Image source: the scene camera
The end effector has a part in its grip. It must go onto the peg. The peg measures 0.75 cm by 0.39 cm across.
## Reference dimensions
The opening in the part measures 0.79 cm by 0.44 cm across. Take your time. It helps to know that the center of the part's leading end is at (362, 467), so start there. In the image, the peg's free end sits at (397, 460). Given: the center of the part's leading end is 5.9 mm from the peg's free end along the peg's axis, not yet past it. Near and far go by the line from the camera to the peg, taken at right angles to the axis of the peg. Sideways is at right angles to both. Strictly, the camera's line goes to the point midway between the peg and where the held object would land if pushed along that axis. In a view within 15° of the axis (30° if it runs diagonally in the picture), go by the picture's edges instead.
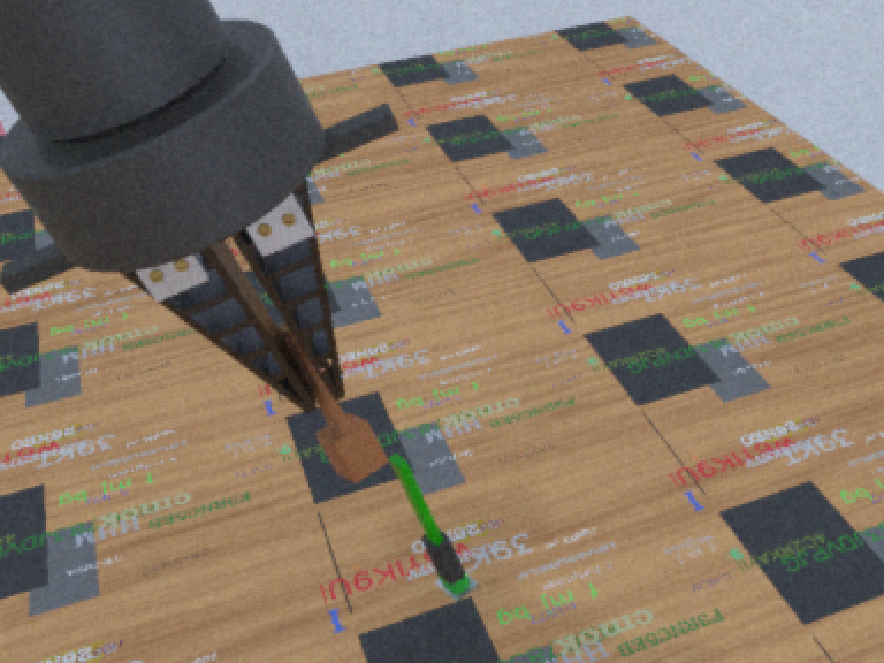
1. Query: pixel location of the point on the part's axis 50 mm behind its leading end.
(297, 348)
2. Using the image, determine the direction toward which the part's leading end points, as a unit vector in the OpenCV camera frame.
[0.35, 0.84, 0.42]
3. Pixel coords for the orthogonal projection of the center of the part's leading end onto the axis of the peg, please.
(392, 449)
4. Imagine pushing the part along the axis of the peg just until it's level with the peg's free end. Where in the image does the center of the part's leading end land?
(368, 478)
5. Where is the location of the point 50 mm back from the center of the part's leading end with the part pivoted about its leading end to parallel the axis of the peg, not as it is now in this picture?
(311, 366)
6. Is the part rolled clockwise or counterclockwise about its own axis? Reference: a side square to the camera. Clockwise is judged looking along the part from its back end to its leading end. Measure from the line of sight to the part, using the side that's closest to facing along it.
Counterclockwise
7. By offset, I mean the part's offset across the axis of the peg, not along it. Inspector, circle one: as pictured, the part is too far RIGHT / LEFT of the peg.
Left
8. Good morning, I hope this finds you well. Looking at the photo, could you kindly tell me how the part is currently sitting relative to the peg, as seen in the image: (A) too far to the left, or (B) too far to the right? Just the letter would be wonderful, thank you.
A
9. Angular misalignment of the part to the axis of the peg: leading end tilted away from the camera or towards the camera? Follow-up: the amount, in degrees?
Towards, 20°
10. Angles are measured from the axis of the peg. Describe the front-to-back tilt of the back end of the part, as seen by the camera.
Leaning away from the camera
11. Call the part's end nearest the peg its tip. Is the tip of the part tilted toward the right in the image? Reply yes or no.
yes
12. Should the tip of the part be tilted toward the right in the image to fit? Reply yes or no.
no
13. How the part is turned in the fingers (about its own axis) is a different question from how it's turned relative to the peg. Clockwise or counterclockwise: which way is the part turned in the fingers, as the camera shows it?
counterclockwise
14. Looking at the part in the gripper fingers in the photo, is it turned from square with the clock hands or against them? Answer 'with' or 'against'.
against
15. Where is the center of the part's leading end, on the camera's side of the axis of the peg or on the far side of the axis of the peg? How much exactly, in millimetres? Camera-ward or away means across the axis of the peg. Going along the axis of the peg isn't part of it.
Camera's side, 1.9 mm
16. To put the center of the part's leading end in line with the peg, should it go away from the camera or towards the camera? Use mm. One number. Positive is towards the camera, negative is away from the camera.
-1.9
